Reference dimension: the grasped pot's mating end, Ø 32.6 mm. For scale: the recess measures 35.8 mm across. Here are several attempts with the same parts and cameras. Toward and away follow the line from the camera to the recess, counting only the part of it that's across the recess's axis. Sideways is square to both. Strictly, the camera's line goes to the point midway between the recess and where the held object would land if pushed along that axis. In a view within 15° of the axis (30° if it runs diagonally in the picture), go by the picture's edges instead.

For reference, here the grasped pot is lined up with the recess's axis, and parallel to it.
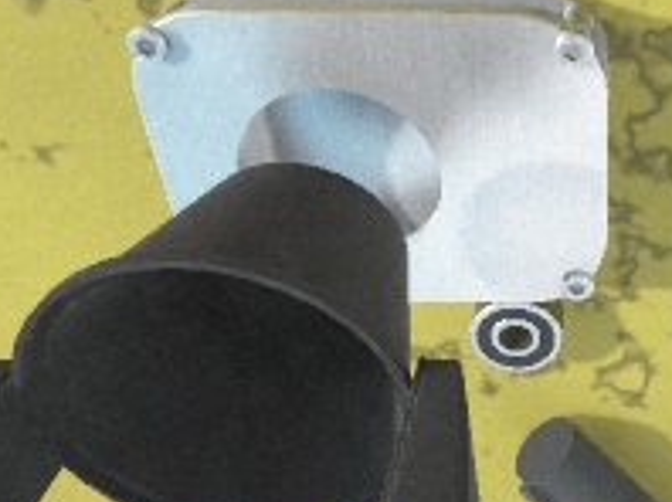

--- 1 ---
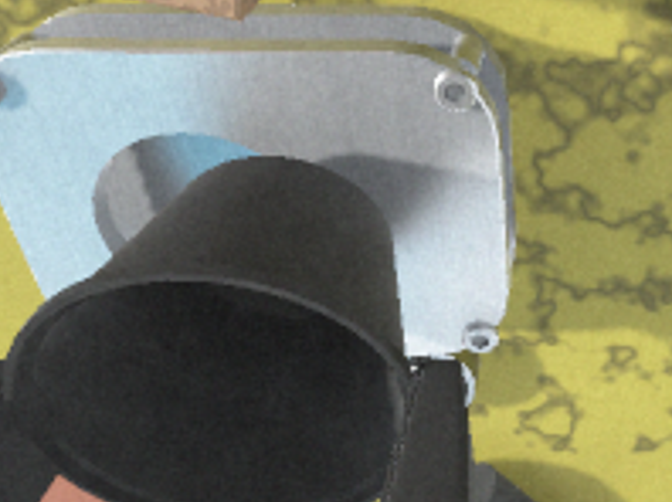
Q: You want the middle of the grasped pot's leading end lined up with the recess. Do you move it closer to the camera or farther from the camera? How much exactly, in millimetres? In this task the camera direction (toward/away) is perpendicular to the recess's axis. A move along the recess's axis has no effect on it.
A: Farther, 9.1 mm
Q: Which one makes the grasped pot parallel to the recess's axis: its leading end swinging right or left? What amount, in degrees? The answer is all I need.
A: Right, 5°
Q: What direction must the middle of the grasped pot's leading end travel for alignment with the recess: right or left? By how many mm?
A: Left, 10.7 mm
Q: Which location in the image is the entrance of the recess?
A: [210, 229]
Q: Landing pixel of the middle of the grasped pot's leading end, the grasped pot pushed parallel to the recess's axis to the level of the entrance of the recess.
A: [296, 221]

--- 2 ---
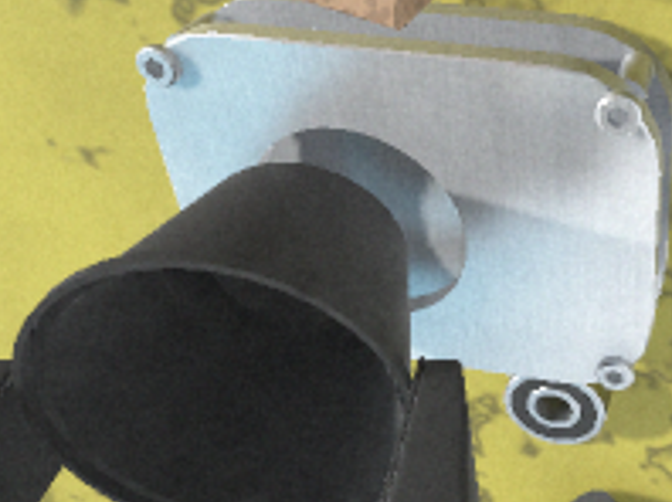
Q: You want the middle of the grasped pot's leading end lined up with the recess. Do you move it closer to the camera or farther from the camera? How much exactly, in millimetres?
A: Closer, 6.5 mm
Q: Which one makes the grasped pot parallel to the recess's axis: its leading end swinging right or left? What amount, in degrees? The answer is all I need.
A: Right, 8°
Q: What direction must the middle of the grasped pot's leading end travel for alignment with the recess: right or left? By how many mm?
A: Right, 4.2 mm
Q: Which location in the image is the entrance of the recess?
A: [358, 227]
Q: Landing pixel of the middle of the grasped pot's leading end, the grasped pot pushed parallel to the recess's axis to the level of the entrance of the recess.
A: [318, 234]
